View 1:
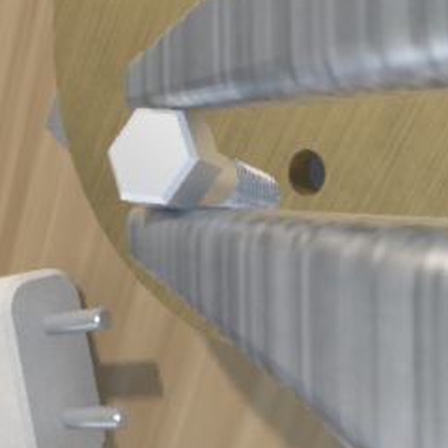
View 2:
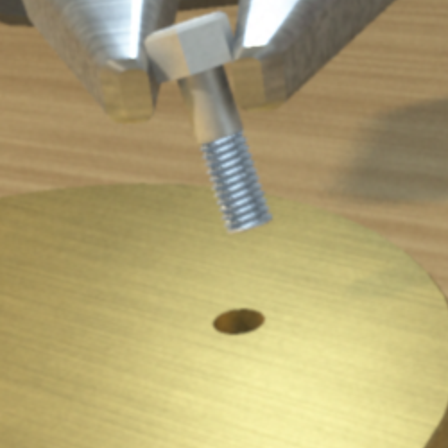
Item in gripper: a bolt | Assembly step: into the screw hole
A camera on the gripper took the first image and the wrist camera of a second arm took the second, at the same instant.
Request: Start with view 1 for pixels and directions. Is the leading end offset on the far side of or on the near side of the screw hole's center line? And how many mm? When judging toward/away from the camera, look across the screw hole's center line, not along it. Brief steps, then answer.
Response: View 1: leading end at (259, 196), screw hole at (306, 173)
View 2: leading end at (250, 226), screw hole at (238, 321)
Let g be the gap along the axis, d the offset away from view 1's camera, and s the offset downward in view 1
s ≈ 2.8 mm
In view 1 it looks 5.9 mm out along the axis: 0.63 g + 0.78 d - 0.02 s = 5.9
In view 2 it looks 11.0 mm out along the axis: 0.87 g - 0.49 d - 0.04 s = 11.0
Solving: g = 11.7 mm, d = -1.8 mm
Final answer: Near side, 1.8 mm

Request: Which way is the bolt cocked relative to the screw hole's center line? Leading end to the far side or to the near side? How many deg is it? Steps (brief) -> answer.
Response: Leading end at (259, 196)
20 mm back along its center line: (177, 165)
If it were straight, that would be at (134, 204)
The difference has a component of 35.7 px to the near side
At about 6.23 px/mm, that's 35.7 / 6.23 = 5.7 mm
Its rear end leans asin(5.7 / 20) = 17° that way, so its leading end points to the far side
Final answer: Far side, 17°

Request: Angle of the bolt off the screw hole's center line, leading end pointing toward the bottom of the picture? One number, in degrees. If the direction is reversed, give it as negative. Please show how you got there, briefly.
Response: Leading end at (259, 196)
20 mm back along its center line: (177, 165)
If it were straight, that would be at (134, 204)
The difference has a component of 37.0 px toward the top of the picture
At about 9.5 px/mm, that's 37.0 / 9.5 = 3.9 mm
Its rear end leans asin(3.9 / 20) = 11° that way, so its leading end points toward the bottom of the picture
Final answer: 11

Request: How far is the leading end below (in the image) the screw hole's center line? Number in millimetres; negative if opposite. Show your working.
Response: Leading end at (259, 196), screw hole at (306, 173)
Gap along the axis ≈ 11.7 mm
Pushed straight in, it lands at (318, 193)
Its miss has a component of 20.8 px toward the bottom of the picture
Scale that way ≈ 7.46 px/mm
Offset = 20.8 / 7.46 = 2.8 mm
Final answer: 2.8
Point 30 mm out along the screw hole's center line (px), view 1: (134, 178)
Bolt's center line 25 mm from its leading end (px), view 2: (185, 28)
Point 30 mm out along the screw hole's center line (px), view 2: (206, 95)
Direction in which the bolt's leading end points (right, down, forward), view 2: [0.32, 0.94, 0.09]
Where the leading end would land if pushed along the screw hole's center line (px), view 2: (261, 312)
